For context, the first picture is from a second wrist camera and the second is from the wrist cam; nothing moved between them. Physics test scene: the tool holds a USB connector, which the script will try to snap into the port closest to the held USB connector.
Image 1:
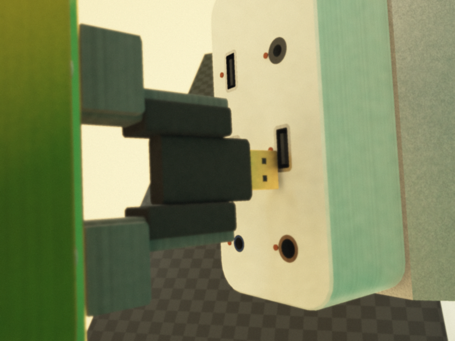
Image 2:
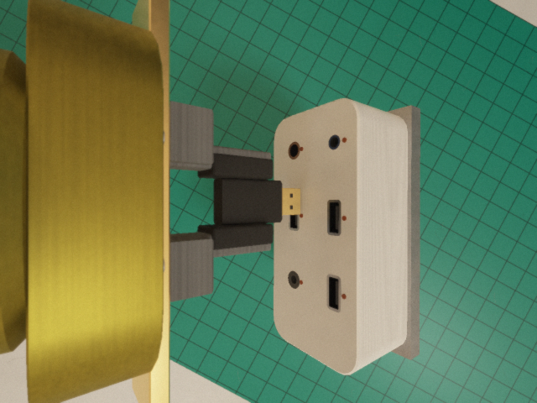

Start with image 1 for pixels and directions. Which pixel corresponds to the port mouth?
[282, 148]
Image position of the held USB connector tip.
[273, 170]
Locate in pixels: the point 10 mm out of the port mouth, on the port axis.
[258, 147]
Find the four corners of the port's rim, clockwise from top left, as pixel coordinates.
[276, 129], [287, 127], [289, 167], [278, 169]
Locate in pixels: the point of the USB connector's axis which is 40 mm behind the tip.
[159, 170]
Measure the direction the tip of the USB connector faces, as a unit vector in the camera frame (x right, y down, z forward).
[0.80, 0.00, 0.60]
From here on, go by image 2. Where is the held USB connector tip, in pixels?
[297, 201]
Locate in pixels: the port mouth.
[293, 215]
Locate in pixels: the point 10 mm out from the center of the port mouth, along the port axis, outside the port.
[277, 215]
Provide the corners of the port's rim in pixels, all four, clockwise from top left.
[290, 202], [297, 202], [297, 228], [290, 227]
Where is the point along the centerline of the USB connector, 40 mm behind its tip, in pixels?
[220, 201]
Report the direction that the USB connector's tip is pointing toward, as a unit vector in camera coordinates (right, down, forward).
[0.80, 0.00, 0.60]
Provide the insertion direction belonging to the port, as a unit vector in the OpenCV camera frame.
[0.80, 0.00, 0.60]
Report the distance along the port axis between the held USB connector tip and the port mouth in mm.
1.1 mm
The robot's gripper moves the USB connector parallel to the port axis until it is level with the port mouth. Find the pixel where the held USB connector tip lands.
[299, 201]
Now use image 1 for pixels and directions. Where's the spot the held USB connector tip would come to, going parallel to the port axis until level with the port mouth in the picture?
[275, 170]
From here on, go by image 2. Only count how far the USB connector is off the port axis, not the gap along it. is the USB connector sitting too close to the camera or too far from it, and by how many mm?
too close to the camera, 3.8 mm
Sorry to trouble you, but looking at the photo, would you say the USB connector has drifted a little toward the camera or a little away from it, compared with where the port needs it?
toward
